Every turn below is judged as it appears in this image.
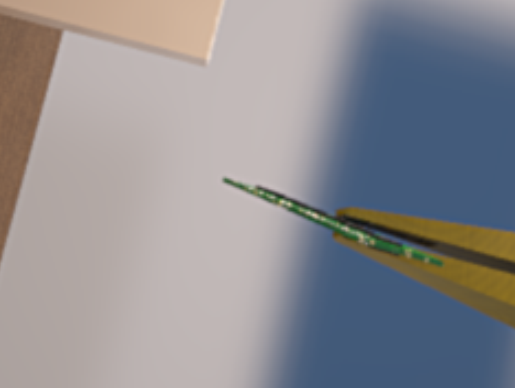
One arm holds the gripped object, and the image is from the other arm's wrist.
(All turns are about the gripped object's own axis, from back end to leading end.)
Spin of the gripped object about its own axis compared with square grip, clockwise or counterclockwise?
Clockwise
